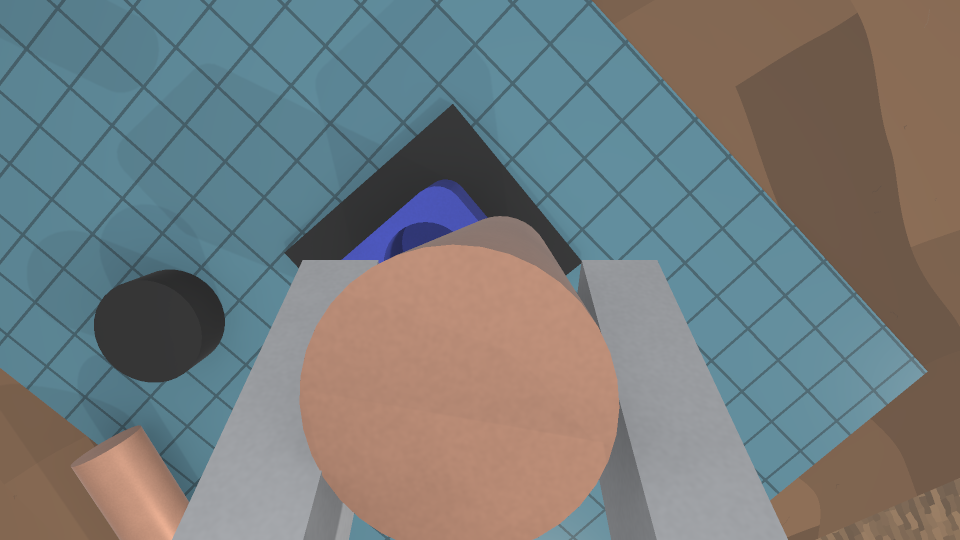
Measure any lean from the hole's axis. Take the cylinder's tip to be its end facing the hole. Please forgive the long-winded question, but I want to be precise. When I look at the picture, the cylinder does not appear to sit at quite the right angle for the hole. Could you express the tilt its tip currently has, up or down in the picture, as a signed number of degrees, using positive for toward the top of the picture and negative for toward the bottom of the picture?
-5.1°

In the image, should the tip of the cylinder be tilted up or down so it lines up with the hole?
up

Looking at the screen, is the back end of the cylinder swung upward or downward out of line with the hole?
upward

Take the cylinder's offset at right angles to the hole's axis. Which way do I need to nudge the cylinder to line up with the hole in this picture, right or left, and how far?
Left, 26.6 mm

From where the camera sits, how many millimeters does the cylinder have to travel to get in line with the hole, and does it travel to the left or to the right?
26.6 mm, to the left

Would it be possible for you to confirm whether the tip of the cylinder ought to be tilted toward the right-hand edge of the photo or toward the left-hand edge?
It ought to be tilted toward the left-hand edge.

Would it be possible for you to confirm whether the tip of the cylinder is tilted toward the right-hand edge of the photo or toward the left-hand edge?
It is tilted toward the right-hand edge.

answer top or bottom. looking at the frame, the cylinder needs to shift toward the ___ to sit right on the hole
bottom

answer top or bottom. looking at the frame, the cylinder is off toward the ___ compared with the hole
top
